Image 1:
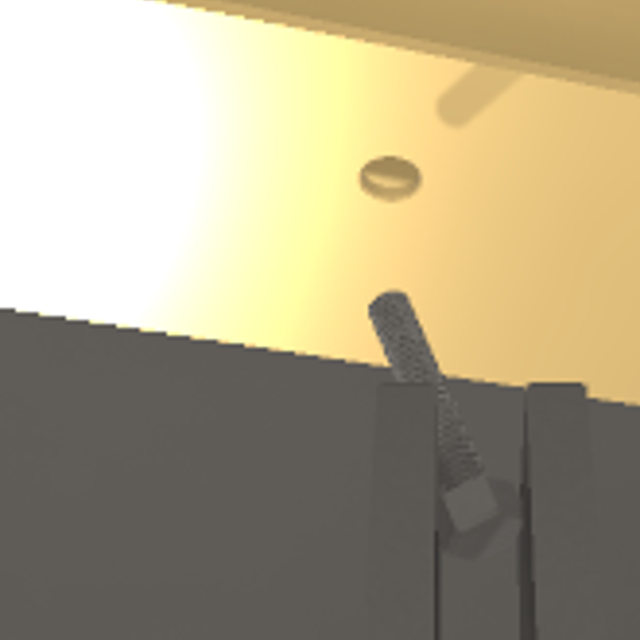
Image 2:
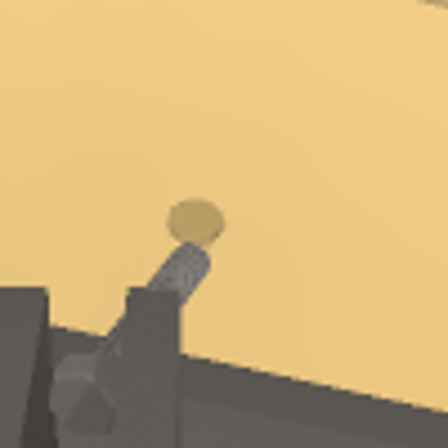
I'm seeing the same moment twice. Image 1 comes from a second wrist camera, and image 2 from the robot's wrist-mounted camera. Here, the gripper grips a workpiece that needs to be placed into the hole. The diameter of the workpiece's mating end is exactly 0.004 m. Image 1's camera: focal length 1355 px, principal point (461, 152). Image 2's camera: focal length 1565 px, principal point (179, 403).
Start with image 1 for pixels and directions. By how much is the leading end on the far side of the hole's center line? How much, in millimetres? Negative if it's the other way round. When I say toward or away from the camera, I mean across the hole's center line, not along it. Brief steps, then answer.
Image 1: leading end at (387, 304), hole at (390, 179)
Image 2: leading end at (192, 259), hole at (195, 224)
Let g be the gap along the axis, d the offset away from image 1's camera, and s the offset to the right in image 1
s ≈ 0.3 mm
In image 1 it looks 11.2 mm out along the axis: 0.71 g + 0.71 d = 11.2
In image 2 it looks 3.3 mm out along the axis: 0.5 g - 0.86 d - 0.04 s = 3.3
Solving: g = 12.4 mm, d = 3.4 mm
Answer: +3.4
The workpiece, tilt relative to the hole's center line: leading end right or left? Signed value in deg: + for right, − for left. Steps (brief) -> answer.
Leading end at (387, 304)
20 mm back along its center line: (465, 484)
If it were straight, that would be at (377, 498)
The difference has a component of 86.8 px right
At about 12.43 px/mm, that's 86.8 / 12.43 = 7.0 mm
Its tail end leans asin(7.0 / 20) = 20° that way, so its leading end points left
Answer: -20
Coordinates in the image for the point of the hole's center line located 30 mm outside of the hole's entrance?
(376, 447)
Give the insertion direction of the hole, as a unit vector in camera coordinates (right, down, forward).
[0.00, -0.69, 0.72]
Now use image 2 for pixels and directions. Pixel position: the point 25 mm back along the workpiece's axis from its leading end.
(80, 406)
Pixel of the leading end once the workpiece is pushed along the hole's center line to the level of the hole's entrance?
(195, 194)
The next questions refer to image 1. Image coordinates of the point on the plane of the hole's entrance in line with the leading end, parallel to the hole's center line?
(392, 205)
